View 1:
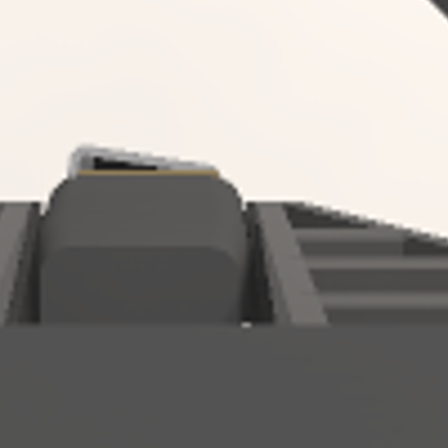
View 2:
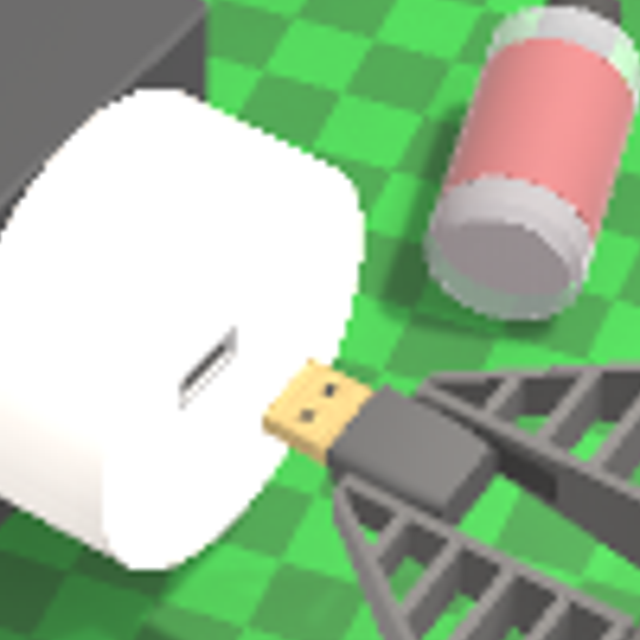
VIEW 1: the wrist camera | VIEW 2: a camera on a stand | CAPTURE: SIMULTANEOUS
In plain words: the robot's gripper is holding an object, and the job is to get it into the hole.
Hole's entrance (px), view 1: (142, 190)
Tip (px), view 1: (148, 194)
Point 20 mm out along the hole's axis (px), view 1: (143, 249)
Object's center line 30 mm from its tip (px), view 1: (140, 301)
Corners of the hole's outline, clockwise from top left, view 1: (80, 154), (212, 175), (203, 226), (72, 205)
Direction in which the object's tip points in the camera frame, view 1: [0.01, -0.29, 0.96]
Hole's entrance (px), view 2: (207, 368)
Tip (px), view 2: (286, 394)
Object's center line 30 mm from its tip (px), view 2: (463, 490)
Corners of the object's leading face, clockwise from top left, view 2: (310, 355), (312, 374), (263, 433), (260, 414)
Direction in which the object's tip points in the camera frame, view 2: [-0.78, -0.42, 0.46]
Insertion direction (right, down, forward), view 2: [-0.80, -0.41, 0.45]
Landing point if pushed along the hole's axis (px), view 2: (207, 353)
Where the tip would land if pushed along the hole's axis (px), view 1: (146, 159)
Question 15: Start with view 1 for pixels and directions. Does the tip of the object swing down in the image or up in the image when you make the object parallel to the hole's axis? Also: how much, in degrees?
Up, 0.3 deg
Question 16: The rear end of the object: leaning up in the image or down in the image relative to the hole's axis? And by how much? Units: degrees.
Up, 0.3 deg
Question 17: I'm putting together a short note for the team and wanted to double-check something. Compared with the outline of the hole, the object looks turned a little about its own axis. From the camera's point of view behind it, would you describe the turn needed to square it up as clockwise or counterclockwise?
Clockwise
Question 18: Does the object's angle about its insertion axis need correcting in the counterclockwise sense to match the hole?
No.
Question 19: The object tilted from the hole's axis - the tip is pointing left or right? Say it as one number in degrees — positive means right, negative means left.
1.5
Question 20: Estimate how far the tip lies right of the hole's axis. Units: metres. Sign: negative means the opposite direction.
0.000
